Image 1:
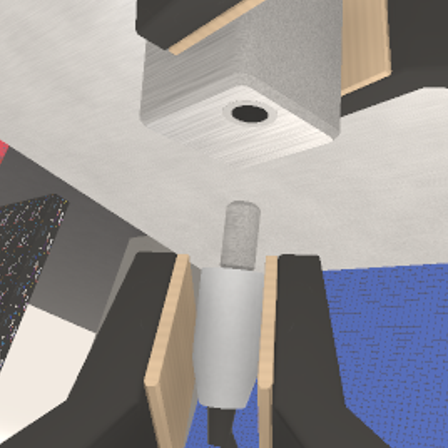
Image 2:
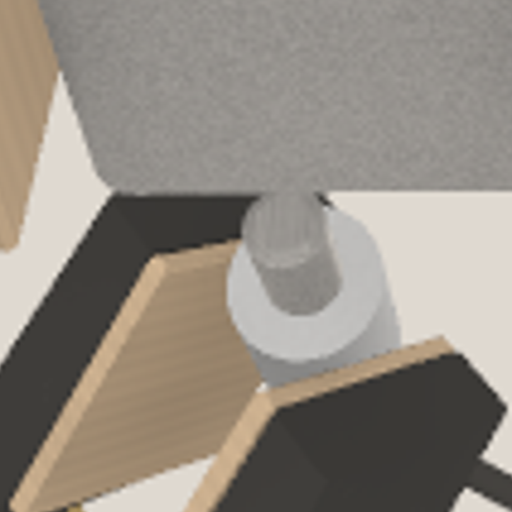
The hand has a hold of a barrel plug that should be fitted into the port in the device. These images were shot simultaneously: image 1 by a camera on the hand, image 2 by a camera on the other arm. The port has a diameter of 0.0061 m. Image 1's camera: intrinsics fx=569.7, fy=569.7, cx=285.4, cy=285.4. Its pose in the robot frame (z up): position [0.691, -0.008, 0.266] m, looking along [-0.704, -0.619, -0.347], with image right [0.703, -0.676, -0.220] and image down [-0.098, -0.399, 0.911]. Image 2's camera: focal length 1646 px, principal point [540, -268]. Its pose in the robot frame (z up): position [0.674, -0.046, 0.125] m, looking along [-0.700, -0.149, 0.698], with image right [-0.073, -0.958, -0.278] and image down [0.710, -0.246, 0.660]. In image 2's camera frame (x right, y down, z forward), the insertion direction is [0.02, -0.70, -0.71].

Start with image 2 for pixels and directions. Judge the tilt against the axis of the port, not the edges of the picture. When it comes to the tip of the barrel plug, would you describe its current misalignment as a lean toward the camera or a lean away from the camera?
Toward

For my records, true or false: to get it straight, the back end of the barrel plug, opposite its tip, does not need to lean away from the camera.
True
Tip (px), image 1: [244, 203]
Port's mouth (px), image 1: [249, 114]
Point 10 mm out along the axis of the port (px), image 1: [246, 172]
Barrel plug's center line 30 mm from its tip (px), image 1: [223, 393]
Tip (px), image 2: [283, 222]
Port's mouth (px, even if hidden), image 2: [263, 94]
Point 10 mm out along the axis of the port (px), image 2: [279, 181]
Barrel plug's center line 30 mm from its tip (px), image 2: [336, 363]
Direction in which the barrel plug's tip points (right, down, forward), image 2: [-0.02, -0.61, -0.79]
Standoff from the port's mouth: 15.3 mm
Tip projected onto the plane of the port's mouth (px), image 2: [258, 94]
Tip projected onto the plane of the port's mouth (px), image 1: [248, 113]

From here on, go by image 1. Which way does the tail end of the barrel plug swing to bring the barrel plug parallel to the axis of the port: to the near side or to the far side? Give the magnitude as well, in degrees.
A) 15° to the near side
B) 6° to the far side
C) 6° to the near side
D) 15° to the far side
C

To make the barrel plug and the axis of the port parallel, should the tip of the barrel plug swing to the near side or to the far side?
Far side

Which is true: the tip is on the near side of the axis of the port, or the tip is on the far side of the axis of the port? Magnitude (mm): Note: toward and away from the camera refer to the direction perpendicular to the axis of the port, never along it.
Near side, 0.2 mm
